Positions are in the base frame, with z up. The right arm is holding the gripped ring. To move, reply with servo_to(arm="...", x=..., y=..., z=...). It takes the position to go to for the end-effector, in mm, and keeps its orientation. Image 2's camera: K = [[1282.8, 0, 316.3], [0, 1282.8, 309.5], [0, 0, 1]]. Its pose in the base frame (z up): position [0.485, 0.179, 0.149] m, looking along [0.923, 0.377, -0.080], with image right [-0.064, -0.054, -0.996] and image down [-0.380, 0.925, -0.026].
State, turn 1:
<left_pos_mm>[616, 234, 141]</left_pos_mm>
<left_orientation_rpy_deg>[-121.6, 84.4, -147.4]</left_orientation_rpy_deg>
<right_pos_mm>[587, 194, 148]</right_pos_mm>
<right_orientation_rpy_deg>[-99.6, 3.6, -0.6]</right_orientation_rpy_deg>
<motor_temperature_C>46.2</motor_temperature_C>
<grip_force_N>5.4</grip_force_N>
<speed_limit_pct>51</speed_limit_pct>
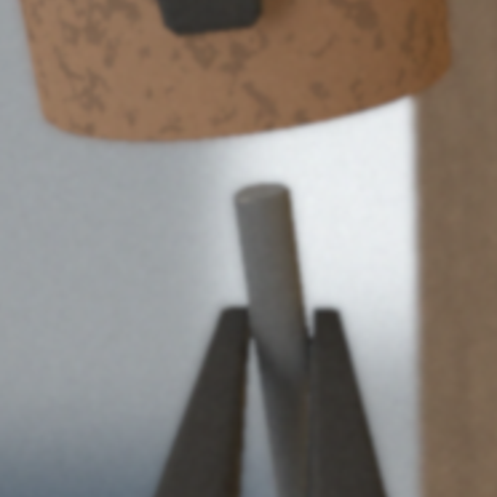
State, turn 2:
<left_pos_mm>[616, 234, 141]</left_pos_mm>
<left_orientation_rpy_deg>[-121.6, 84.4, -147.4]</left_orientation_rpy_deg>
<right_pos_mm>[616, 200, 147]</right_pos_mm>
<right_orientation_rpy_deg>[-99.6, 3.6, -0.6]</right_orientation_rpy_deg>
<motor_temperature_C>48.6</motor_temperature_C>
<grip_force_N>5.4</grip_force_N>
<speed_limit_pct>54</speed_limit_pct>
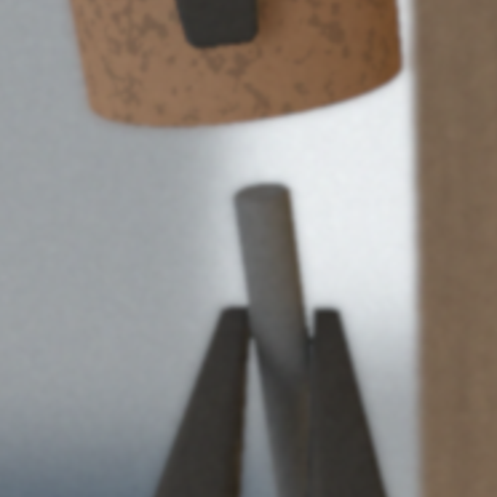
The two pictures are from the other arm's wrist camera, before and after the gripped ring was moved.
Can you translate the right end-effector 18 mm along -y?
servo_to(arm="right", x=616, y=182, z=147)
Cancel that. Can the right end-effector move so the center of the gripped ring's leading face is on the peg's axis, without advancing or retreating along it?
servo_to(arm="right", x=614, y=200, z=147)
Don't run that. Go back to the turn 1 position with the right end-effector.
servo_to(arm="right", x=587, y=194, z=148)
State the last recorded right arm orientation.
[-99.6, 3.6, -0.6]
